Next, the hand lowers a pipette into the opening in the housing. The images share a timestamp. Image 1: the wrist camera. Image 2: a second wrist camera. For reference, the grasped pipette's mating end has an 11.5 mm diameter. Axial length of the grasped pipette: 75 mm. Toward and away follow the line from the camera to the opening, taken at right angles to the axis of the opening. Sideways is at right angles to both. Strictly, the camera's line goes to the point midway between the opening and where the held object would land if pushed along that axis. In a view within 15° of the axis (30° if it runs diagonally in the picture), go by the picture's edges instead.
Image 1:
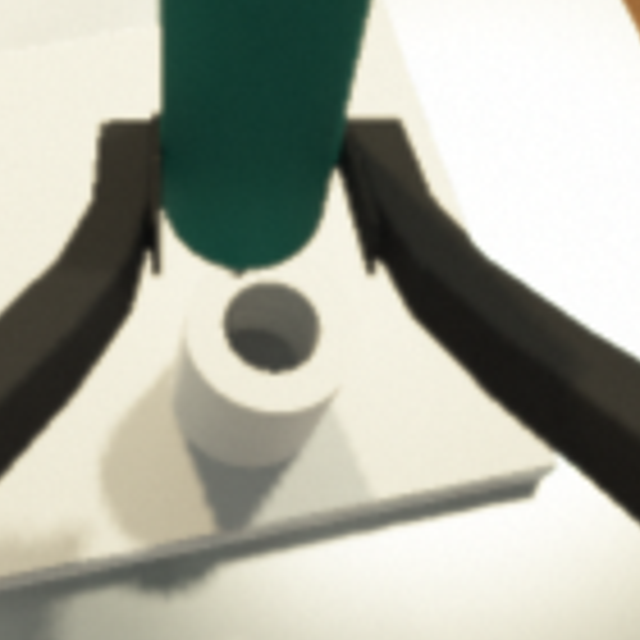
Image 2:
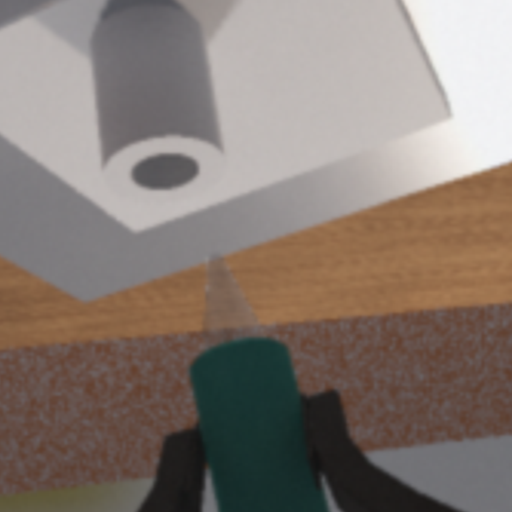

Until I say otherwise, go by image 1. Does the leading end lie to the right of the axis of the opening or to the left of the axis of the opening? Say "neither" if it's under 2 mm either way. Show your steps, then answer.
Leading end at (236, 269), opening at (271, 326)
Gap along the axis ≈ 17.7 mm
Pushed straight in, it lands at (220, 322)
Its miss has a component of 50.0 px to the left
Scale that way ≈ 8.32 px/mm
Offset = 50.0 / 8.32 = 6.0 mm
Answer: Left
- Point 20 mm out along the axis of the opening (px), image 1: (296, 265)
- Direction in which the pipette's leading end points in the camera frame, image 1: [0.11, 0.47, 0.88]
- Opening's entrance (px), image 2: (165, 172)
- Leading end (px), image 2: (214, 256)
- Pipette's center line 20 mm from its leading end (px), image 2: (240, 368)
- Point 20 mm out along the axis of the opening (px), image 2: (179, 276)
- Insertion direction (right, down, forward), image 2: [-0.15, -0.91, 0.38]
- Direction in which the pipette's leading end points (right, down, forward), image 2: [-0.22, -0.90, 0.38]
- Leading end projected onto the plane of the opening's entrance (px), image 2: (200, 164)
